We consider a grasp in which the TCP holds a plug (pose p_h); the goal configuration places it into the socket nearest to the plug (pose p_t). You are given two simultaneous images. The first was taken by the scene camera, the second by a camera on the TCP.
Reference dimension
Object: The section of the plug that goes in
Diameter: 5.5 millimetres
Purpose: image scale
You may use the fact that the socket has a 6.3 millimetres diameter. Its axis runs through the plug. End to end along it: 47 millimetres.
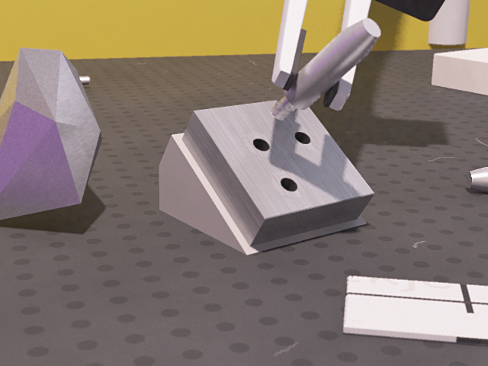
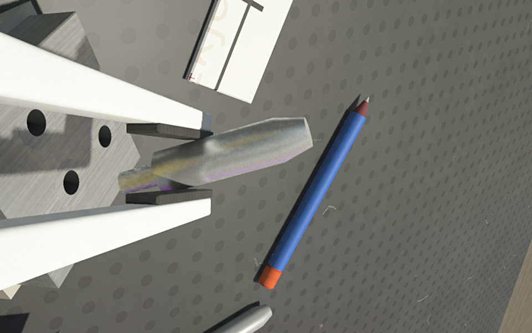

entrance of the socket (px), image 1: (261,144)
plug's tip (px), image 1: (276,114)
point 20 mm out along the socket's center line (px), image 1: (283,102)
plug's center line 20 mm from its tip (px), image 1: (314,80)
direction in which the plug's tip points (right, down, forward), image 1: [-0.56, 0.48, 0.67]
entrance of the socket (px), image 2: (71,182)
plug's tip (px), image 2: (121,184)
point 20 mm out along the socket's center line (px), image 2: (141,184)
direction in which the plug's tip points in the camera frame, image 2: [-0.95, 0.25, 0.20]
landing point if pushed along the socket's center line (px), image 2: (71,182)
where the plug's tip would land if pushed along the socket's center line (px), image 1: (261,144)

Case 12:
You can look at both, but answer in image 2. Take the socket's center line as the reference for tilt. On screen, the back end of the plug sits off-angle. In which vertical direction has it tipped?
Up

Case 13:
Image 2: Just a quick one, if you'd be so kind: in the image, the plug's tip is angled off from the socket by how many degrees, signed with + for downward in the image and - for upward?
+16°

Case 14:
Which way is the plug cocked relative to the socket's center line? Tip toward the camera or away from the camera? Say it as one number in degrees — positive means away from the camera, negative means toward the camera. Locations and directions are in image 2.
-4

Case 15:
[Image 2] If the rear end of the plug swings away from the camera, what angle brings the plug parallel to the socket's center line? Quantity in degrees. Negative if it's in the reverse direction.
-4

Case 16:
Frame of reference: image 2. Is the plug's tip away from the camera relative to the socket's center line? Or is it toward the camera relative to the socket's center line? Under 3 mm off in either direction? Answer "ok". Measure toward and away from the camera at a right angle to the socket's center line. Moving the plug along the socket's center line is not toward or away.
ok
